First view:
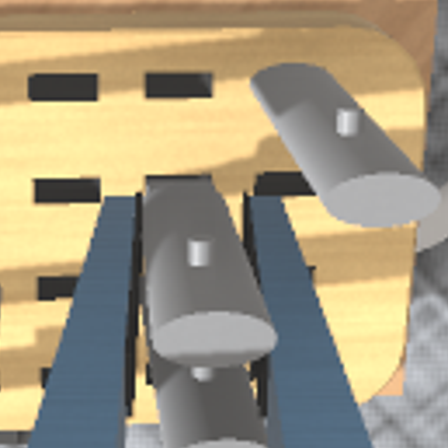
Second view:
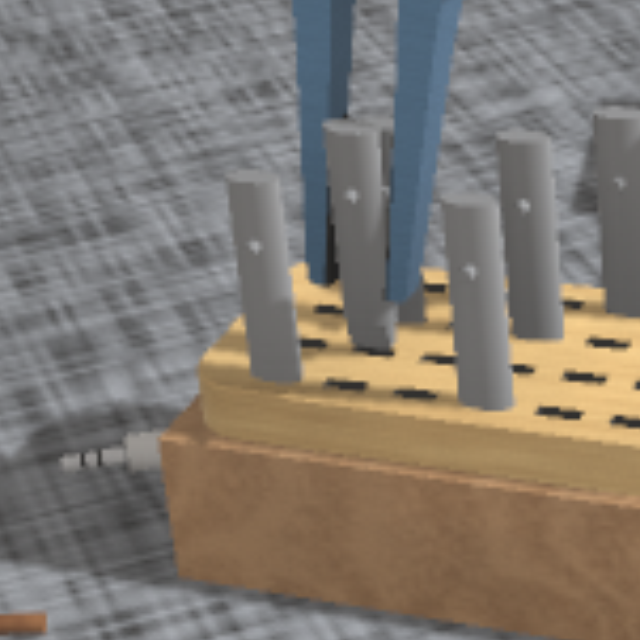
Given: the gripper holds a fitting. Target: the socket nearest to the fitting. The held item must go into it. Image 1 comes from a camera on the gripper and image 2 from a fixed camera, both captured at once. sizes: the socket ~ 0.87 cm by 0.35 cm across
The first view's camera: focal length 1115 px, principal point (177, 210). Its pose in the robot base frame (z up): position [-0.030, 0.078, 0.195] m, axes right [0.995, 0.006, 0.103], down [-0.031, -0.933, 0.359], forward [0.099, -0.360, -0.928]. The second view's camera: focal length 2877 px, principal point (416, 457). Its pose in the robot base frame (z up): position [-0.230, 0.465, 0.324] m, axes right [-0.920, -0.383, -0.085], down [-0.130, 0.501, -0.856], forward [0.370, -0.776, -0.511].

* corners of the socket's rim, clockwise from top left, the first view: (144, 175), (211, 173), (211, 199), (144, 201)
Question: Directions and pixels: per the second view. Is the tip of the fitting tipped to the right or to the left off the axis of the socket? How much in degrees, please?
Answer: 0°
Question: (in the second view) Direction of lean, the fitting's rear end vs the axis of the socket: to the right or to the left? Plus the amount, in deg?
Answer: 0°
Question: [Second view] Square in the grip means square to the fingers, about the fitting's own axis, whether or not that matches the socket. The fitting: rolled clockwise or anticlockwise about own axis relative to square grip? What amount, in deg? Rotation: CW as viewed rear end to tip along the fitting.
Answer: 0°
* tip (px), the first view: (179, 192)
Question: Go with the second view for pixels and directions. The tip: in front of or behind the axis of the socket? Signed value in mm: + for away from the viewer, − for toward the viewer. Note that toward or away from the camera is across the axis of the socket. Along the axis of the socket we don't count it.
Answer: 0
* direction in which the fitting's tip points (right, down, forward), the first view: [-0.06, -0.28, 0.96]
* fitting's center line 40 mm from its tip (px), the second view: (354, 162)
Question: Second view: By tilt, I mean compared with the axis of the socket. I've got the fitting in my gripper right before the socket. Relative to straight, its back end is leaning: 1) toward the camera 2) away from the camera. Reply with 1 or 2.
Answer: 1
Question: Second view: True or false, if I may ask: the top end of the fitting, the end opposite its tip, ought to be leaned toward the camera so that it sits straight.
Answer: False
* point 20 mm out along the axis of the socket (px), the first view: (196, 248)
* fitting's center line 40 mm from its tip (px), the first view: (207, 308)
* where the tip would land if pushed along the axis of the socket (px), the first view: (177, 187)
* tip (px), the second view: (373, 343)
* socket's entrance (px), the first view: (178, 187)
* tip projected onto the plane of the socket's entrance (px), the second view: (374, 351)
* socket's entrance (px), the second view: (373, 351)
